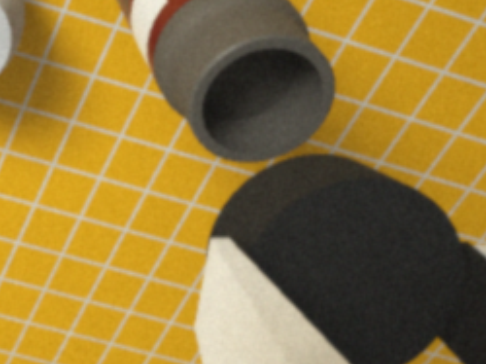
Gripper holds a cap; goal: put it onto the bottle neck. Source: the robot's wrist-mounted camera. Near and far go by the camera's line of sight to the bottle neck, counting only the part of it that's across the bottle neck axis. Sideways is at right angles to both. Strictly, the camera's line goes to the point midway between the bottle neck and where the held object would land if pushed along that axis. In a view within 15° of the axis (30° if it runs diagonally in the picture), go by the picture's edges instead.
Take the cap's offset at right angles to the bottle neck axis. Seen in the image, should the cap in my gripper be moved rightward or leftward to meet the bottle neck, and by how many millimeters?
Rightward, 6.5 mm

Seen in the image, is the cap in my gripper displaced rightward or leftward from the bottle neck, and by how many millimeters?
Leftward, 6.5 mm

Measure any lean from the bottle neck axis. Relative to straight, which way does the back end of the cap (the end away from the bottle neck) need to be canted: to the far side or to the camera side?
Far side

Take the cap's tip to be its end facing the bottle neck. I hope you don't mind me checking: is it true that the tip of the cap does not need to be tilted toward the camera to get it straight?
No

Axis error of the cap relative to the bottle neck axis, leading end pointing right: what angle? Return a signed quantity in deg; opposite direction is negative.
-12

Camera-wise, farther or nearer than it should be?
Farther

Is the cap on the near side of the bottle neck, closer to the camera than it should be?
No

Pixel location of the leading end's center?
(305, 250)

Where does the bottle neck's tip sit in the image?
(261, 102)

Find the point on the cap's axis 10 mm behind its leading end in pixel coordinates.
(337, 275)

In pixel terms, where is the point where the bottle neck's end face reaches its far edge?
(291, 150)

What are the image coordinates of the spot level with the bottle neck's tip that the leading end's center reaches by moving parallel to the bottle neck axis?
(247, 153)
